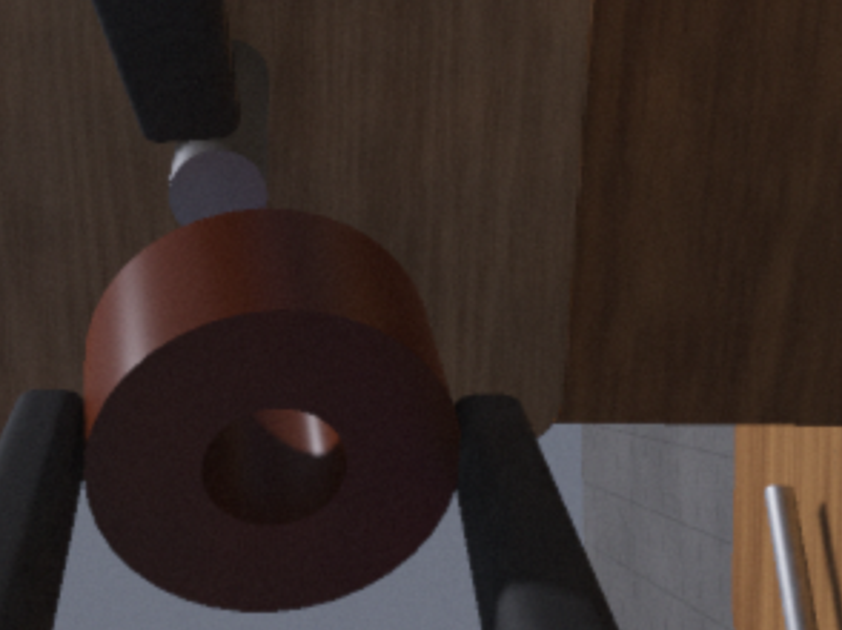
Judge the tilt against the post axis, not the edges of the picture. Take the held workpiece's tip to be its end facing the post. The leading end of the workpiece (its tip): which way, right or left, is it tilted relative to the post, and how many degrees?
Left, 6°
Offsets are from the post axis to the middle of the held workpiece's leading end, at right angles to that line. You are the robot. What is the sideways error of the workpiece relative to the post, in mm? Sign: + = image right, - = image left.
+5.2 mm
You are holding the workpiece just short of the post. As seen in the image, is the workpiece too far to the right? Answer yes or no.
Yes
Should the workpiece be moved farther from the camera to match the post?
Yes
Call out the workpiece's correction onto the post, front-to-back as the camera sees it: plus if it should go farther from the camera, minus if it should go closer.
+3.0 mm
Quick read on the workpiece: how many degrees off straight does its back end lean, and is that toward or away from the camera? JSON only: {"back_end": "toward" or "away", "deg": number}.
{"back_end": "away", "deg": 7}
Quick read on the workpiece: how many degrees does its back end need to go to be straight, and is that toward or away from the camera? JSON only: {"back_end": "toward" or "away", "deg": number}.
{"back_end": "toward", "deg": 7}
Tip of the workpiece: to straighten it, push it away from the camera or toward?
Away
